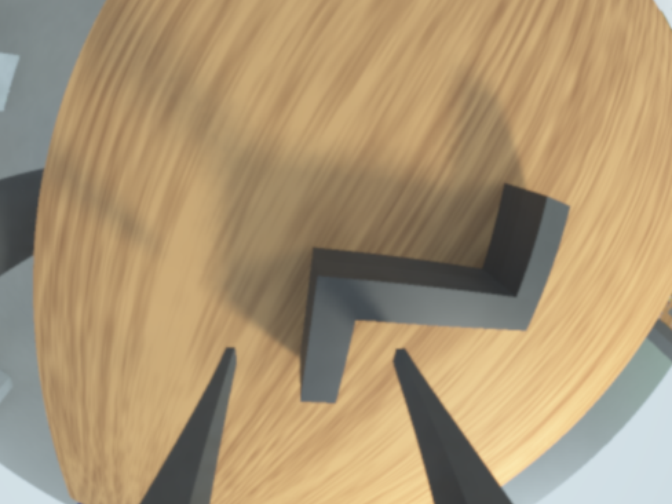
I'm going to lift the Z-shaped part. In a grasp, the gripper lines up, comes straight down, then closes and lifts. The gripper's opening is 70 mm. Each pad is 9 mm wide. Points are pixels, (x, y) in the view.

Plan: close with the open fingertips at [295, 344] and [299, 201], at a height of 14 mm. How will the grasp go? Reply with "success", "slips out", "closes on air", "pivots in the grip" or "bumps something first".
bumps something first
